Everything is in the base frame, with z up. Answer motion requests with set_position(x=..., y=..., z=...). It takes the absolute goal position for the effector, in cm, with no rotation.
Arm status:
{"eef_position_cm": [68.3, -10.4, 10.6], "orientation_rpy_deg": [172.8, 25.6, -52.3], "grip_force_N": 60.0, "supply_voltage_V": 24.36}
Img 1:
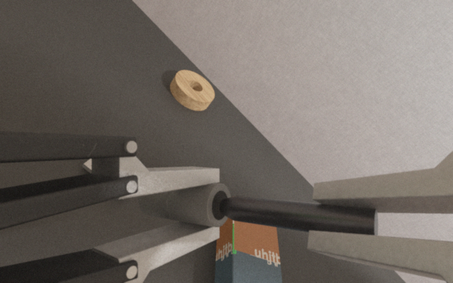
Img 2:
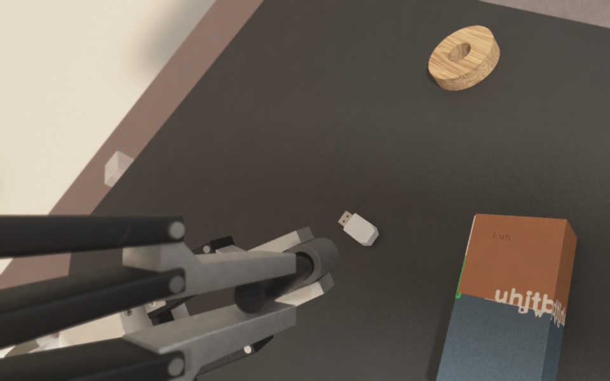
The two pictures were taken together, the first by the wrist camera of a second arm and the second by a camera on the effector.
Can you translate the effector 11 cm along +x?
set_position(x=79.3, y=-10.4, z=10.6)
